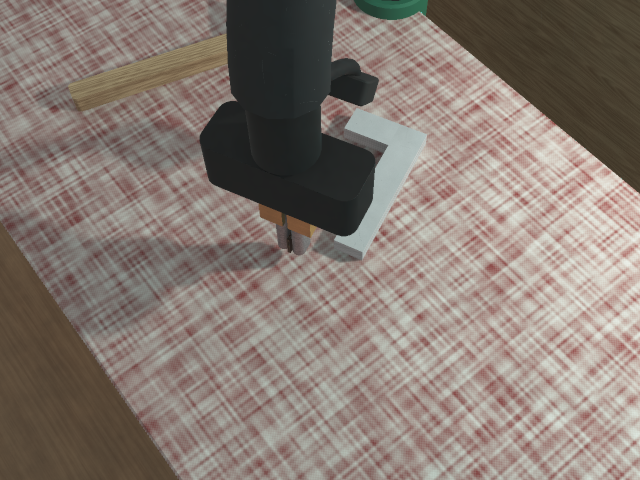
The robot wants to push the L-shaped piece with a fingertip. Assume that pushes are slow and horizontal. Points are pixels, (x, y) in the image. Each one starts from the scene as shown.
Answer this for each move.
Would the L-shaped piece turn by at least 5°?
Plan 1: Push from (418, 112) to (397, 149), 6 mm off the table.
No.
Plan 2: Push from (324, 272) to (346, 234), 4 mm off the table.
No.
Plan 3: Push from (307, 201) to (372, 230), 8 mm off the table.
Yes.
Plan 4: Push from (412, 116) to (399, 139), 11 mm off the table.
No.
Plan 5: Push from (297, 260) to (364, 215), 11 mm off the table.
Yes.
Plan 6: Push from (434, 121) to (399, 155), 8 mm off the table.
No.
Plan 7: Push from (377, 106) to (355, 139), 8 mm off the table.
Yes.
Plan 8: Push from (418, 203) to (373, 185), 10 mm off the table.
Yes.
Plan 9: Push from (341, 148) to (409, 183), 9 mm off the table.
Yes.
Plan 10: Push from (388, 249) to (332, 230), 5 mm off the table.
Yes.
